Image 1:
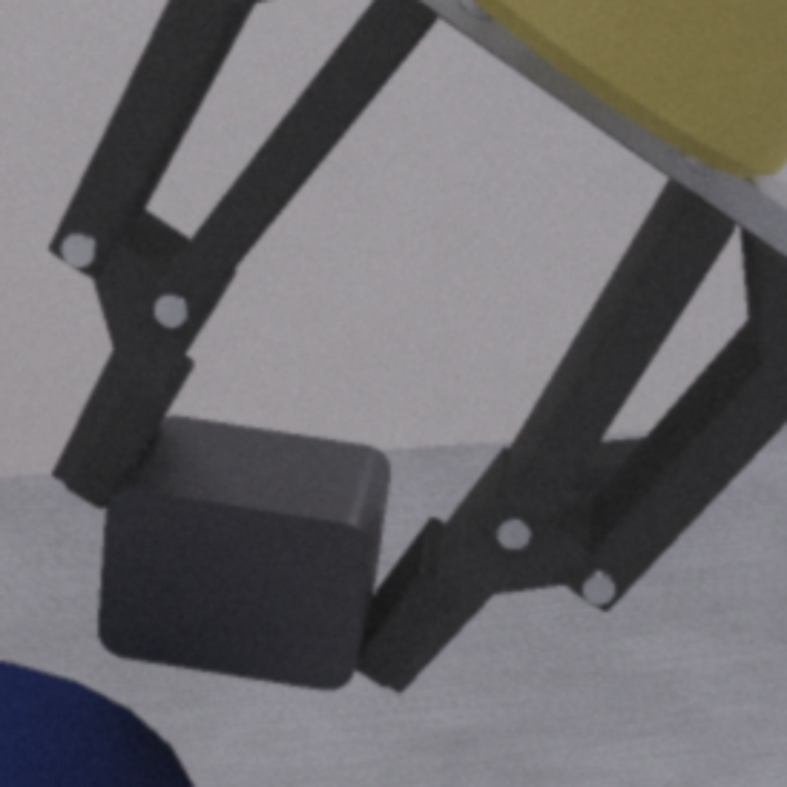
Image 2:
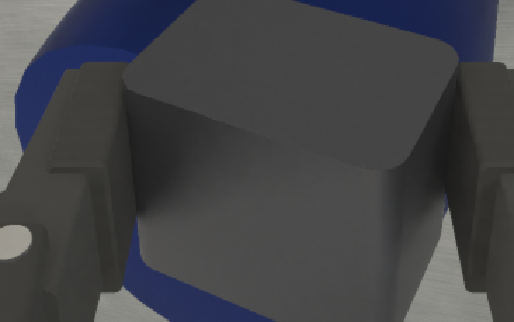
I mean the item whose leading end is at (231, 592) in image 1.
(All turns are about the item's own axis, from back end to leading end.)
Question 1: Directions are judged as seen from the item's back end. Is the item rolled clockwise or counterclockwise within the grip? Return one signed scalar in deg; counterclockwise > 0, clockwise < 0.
-25.9

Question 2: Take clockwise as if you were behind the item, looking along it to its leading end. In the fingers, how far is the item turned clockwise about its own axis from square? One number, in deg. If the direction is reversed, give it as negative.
25.9
